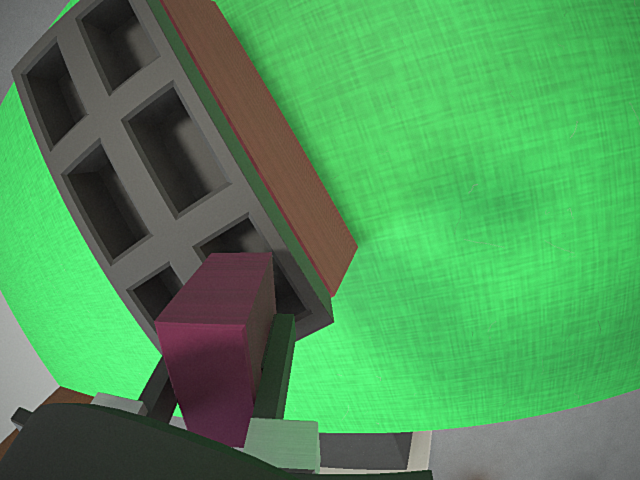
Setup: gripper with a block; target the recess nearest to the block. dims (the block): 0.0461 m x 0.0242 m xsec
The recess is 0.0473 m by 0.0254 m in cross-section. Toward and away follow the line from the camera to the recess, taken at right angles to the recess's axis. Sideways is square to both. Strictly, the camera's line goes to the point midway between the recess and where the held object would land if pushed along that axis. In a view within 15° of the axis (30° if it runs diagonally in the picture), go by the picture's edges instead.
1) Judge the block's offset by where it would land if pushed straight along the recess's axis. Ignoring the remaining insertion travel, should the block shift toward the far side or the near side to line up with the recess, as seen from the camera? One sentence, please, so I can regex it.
It should shift toward the near side.
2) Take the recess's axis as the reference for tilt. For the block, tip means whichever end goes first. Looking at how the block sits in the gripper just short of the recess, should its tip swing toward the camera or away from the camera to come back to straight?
Its tip should swing 3.1° away from the camera.
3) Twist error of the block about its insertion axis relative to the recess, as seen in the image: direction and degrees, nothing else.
clockwise 28.3°
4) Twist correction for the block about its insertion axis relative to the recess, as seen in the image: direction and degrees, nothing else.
counterclockwise 28.3°
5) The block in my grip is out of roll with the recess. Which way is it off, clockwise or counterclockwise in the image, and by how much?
Clockwise, by 28.3°.
